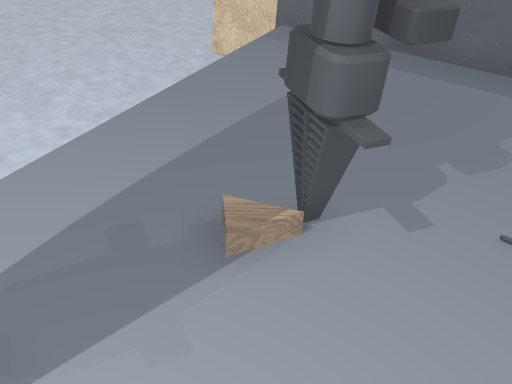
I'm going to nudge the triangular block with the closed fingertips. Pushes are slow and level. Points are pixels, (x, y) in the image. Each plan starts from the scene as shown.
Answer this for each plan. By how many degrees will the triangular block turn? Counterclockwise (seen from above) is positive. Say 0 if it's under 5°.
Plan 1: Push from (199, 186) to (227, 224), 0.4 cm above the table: 18
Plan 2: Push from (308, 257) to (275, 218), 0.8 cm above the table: 40
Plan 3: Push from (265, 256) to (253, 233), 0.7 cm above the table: 0
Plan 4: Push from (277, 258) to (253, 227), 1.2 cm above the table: 0
